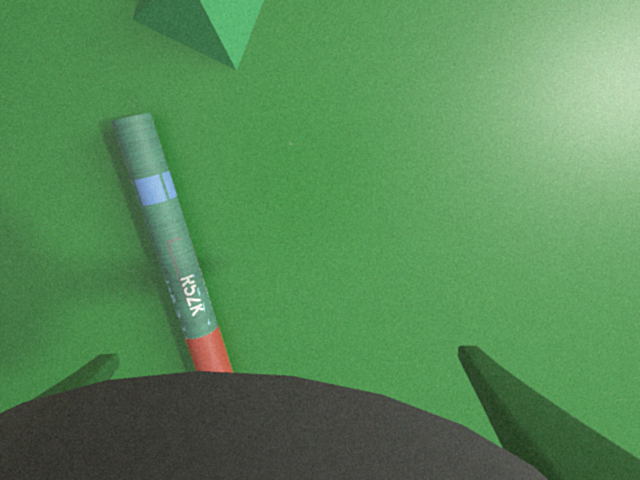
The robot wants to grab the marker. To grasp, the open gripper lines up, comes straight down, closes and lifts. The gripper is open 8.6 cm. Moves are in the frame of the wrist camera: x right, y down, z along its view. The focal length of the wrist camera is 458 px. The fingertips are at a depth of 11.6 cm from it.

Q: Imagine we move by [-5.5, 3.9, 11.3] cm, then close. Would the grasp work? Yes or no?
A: Yes

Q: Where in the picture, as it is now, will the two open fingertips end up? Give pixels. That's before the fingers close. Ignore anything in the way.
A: [107, 378] and [278, 374]

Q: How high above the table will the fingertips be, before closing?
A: 0.4 cm
